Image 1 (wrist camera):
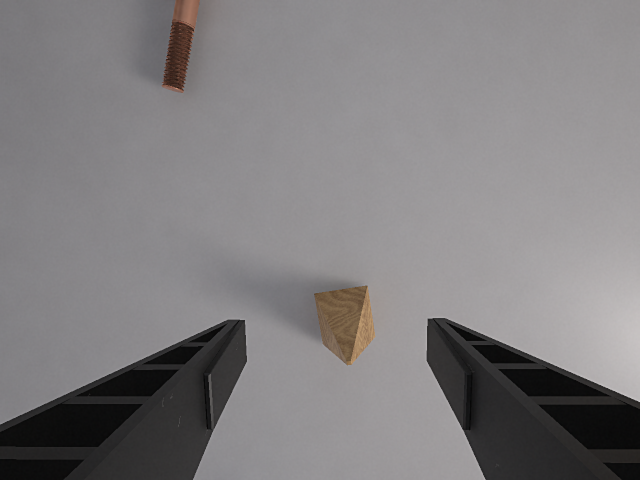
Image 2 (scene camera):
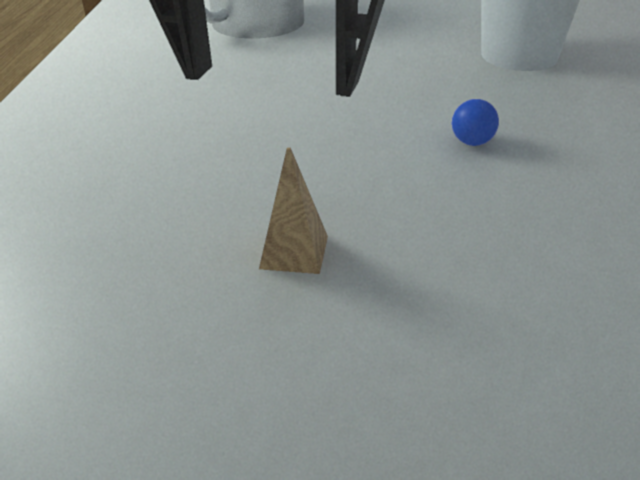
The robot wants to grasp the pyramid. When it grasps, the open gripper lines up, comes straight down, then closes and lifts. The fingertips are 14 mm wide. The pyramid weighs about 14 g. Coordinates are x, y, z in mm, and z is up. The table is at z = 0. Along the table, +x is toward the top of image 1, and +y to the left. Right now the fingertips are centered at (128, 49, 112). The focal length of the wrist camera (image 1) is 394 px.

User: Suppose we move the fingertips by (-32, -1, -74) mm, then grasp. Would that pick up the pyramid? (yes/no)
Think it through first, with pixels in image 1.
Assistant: Open fingertips: (282, 343) and (392, 342)
Their height above the table: 38 mm
Way in: clear.
The fingers overlap it by 26 mm from their tips.
Width at the pads: 14 mm
Once gripped, the pads press on it about 15° from head-on.
Weight: about 14 g
Center of mass: (345, 325), 1 mm horizontally from the middle of where it's gripped
The pads can hold that.
Answer: yes

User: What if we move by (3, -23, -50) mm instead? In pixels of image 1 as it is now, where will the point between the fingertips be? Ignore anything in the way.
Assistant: (388, 288)

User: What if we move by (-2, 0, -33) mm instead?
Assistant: (335, 312)

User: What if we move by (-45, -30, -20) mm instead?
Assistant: (415, 434)

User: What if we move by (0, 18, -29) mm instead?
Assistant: (288, 309)
